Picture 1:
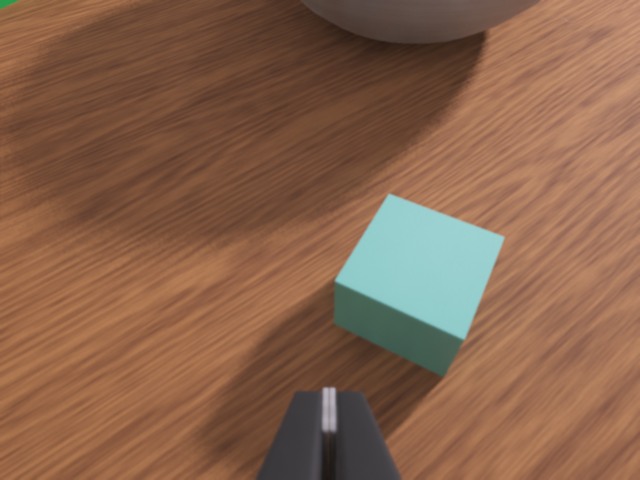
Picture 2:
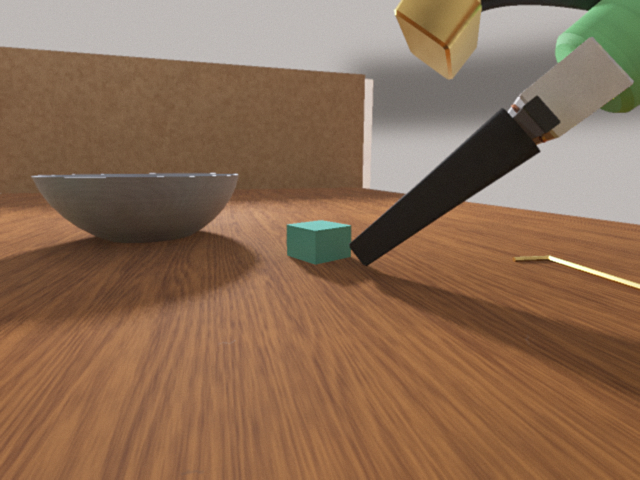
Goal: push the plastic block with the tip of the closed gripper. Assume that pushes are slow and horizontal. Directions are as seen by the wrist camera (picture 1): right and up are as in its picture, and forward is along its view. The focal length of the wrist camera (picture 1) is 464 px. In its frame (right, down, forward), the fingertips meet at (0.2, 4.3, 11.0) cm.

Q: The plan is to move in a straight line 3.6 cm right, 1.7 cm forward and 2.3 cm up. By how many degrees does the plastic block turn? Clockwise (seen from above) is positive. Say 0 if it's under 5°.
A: -44

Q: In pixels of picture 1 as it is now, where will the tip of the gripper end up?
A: (460, 313)

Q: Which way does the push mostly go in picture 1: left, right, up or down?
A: right

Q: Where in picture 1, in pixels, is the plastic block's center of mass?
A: (415, 282)

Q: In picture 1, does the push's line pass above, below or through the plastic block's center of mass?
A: Below it
